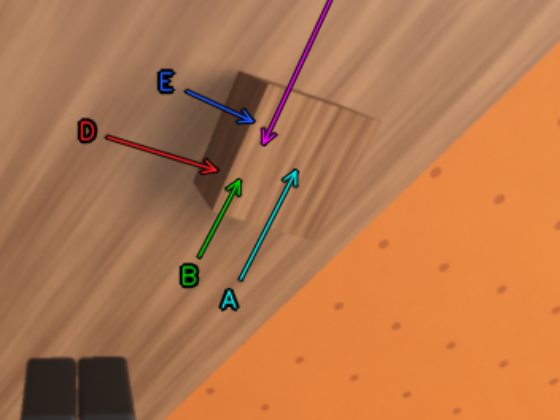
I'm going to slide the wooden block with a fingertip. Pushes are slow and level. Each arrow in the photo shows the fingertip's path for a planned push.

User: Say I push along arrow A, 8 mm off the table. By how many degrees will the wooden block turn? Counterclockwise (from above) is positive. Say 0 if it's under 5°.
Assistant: 19
